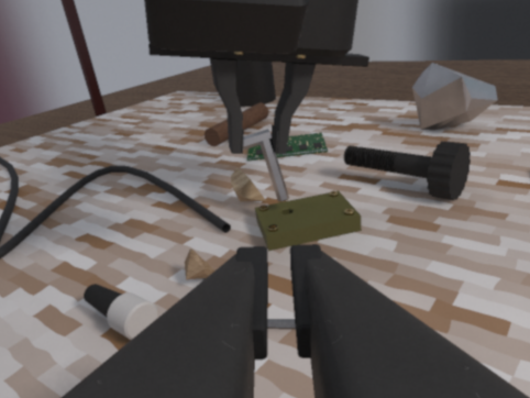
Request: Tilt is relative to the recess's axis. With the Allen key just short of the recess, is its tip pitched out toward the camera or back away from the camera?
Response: Out toward the camera
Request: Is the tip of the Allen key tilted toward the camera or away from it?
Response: toward
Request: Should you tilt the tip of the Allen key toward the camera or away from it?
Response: away
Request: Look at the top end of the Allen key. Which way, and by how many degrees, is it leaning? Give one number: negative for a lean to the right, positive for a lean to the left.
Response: +10°
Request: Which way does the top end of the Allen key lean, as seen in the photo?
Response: Left
